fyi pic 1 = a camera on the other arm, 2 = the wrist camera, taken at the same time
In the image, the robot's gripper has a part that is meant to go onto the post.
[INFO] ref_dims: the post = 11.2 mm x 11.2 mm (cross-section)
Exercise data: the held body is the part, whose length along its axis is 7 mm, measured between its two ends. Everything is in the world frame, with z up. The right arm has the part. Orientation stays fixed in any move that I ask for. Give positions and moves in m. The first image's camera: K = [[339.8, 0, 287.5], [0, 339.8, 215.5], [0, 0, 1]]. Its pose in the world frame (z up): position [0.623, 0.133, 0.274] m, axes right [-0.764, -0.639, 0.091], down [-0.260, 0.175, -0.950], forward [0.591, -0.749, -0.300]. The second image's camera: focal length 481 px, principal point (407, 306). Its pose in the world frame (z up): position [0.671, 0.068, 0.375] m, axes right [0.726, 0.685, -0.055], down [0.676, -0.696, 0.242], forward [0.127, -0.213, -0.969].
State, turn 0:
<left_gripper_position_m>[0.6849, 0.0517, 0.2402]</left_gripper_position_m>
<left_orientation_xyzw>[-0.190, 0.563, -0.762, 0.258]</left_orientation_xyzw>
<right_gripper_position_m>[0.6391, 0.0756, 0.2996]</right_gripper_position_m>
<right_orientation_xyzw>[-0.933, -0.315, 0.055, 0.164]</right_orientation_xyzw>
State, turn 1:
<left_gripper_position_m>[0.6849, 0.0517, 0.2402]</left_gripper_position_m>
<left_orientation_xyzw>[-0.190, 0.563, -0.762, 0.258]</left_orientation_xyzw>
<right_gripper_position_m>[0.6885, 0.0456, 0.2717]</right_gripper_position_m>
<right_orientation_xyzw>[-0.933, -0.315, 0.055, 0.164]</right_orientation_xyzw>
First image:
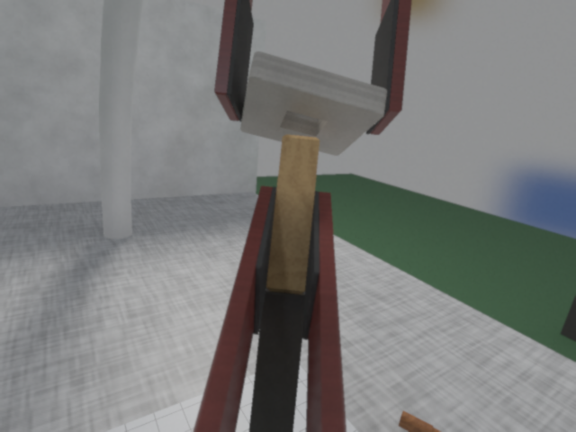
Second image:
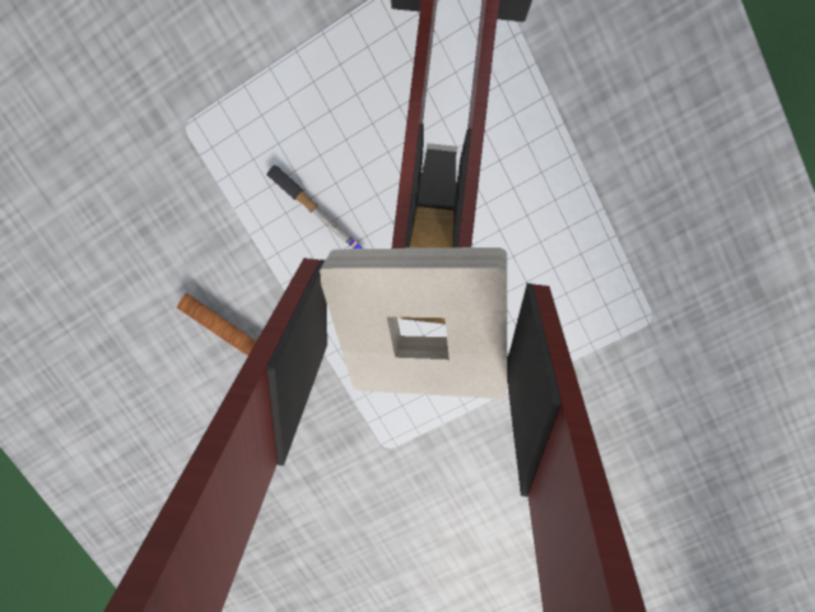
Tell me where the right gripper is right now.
[0.6885, 0.0456, 0.2717]
